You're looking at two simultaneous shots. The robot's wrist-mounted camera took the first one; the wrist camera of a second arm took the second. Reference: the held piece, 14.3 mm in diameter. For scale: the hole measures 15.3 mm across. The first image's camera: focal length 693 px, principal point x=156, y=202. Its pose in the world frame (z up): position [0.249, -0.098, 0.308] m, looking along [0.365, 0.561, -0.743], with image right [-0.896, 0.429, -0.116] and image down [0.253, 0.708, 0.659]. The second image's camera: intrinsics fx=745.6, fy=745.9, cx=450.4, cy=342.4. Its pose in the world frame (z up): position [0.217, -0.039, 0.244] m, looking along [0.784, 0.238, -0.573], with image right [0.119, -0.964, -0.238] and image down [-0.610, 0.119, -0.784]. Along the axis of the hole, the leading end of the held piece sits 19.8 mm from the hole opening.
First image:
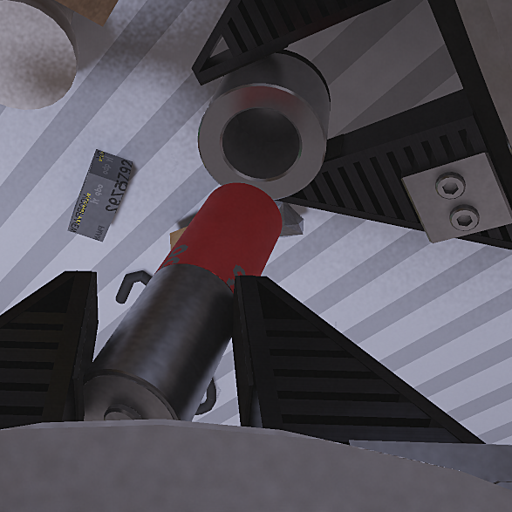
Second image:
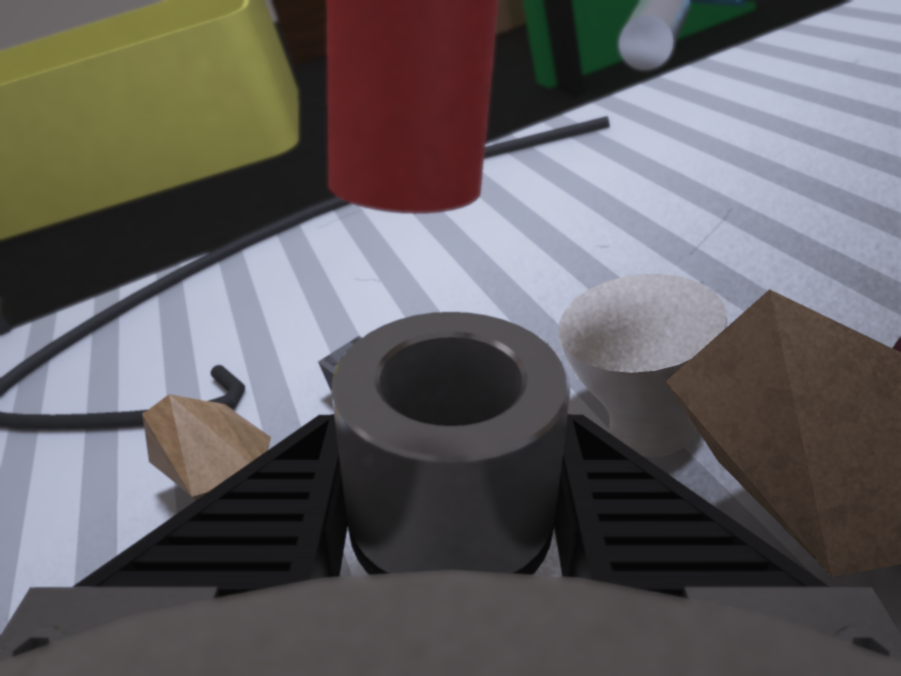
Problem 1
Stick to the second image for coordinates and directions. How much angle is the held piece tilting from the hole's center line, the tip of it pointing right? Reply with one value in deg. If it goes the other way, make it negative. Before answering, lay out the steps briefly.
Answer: Tip at x=405, y=190
10 mm back along its center line: x=409, y=80
If it were straight, that would be at x=401, y=83
The difference has a component of 8.4 px right
At about 11.46 px/mm, that's 8.4 / 11.46 = 0.7 mm
Its rear end leans asin(0.7 / 10) = 4° that way, so its tip points left
=> -4
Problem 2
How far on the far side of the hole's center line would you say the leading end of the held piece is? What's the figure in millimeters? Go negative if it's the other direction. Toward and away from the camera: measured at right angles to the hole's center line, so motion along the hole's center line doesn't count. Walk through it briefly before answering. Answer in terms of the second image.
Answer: The second image: tip at x=405, y=190, hole at x=450, y=374
The first image: tip at x=242, y=217, hole at x=260, y=145
Let g be the gap along the axis, d the offset away from the second image's camera, and s the offset to the right in the second image
s ≈ -4.2 mm
In the second image it looks 17.4 mm out along the axis: 0.79 g + 0.62 d + 0.02 s = 17.4
In the first image it looks 0.7 mm across the axis (right is positive): -0.73 d - 0.68 s = 0.7
Solving: g = 19.8 mm, d = 3.0 mm
=> 3.0
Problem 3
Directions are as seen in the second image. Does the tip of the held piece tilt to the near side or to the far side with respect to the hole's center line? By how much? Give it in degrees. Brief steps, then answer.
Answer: If it were straight, the held piece would be seen about 66° from end-on
It's seen about 73° from end-on
Its rear end leans 73 - 66 = 7° to the far side, so its tip points to the near side
=> Near side, 7 deg
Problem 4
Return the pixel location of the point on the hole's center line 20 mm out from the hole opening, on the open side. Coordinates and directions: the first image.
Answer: x=246, y=193
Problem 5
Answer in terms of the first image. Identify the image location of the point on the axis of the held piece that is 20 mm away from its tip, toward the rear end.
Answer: x=206, y=280
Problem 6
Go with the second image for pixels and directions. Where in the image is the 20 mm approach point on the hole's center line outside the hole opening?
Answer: x=450, y=202
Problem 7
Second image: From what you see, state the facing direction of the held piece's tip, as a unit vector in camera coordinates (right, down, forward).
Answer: [-0.07, 0.87, 0.48]
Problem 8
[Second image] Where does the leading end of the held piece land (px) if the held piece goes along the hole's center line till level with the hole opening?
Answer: x=411, y=358
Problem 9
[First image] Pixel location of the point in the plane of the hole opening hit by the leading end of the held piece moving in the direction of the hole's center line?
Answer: x=256, y=168
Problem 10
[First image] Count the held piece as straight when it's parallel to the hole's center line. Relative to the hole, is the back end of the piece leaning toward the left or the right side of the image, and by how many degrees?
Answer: Toward the left side, 8 degrees
